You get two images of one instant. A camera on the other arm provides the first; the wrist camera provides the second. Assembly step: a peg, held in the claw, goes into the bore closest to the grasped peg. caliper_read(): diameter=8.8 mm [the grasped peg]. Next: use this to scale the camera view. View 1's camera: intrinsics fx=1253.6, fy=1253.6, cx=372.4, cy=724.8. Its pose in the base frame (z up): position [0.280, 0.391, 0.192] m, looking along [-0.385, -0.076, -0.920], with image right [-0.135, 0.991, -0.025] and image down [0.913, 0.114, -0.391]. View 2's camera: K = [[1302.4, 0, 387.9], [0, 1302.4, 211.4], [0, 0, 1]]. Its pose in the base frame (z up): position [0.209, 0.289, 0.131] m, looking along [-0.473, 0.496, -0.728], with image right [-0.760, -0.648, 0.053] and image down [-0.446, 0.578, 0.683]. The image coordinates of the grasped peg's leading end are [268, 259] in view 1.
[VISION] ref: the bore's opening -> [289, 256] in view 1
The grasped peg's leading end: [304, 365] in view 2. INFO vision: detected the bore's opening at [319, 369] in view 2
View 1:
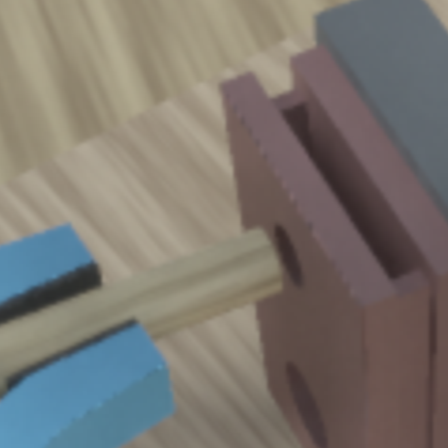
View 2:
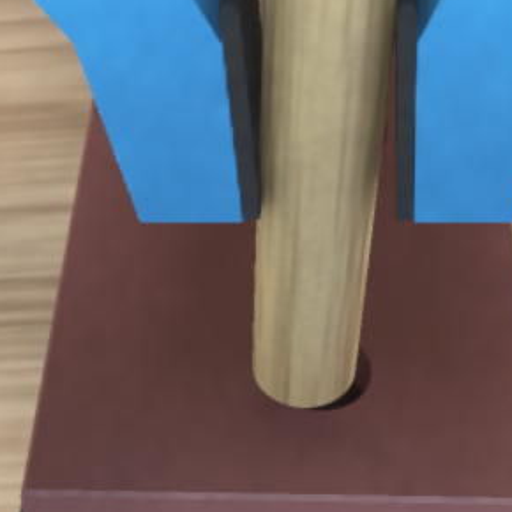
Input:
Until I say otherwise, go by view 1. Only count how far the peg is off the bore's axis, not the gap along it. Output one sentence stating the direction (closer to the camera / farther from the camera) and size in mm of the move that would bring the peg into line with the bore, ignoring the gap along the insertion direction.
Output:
Move it 3.1 mm farther from the camera.

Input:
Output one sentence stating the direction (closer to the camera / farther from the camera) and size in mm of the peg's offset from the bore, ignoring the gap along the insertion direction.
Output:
The peg is 3.1 mm closer to the camera.

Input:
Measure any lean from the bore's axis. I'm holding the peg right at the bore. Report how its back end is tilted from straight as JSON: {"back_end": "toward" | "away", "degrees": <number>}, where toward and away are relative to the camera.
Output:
{"back_end": "toward", "degrees": 2}

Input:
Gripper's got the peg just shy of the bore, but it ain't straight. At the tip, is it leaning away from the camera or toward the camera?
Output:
Away

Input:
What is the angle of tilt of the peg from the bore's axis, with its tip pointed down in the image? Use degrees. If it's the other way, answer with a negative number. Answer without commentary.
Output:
1
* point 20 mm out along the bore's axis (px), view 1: [159, 308]
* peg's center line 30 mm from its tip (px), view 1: [67, 337]
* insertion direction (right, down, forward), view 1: [0.89, -0.42, 0.15]
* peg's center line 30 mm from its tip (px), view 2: [324, 97]
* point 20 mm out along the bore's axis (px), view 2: [337, 205]
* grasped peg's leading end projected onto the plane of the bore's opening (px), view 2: [301, 392]
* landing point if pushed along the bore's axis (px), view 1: [292, 250]
